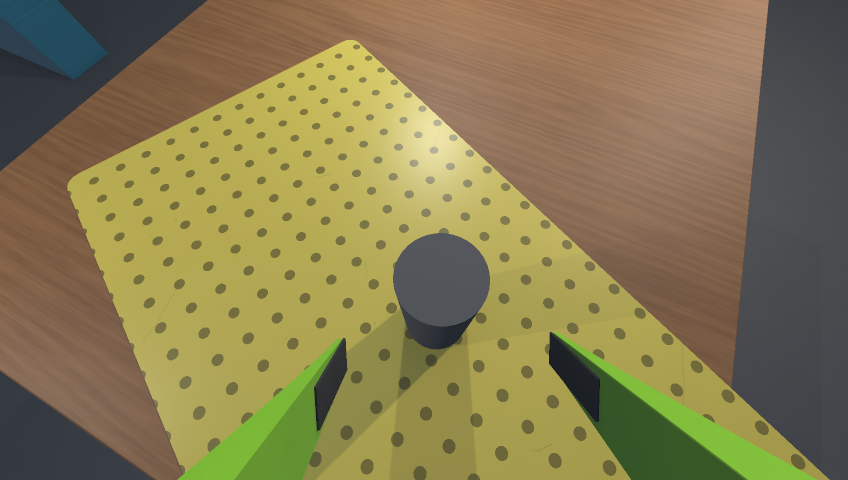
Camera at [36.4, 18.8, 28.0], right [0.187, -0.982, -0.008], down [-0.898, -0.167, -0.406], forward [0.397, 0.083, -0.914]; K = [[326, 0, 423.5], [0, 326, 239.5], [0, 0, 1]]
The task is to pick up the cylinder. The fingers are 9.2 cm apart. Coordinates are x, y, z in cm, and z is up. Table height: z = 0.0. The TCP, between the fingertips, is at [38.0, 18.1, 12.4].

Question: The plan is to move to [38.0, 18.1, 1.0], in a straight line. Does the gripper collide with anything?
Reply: No.

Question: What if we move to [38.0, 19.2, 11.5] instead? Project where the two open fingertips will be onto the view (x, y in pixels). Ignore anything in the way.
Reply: [329, 351] and [520, 345]

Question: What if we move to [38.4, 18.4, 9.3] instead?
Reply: [355, 350] and [524, 345]

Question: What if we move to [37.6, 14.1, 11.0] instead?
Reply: [433, 381] and [625, 376]

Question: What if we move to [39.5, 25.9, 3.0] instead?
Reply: [280, 324] and [402, 320]

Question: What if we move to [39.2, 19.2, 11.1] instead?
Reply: [338, 326] and [519, 321]

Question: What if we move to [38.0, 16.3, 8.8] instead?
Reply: [393, 366] and [560, 361]

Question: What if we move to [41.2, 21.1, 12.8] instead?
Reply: [304, 273] and [492, 268]
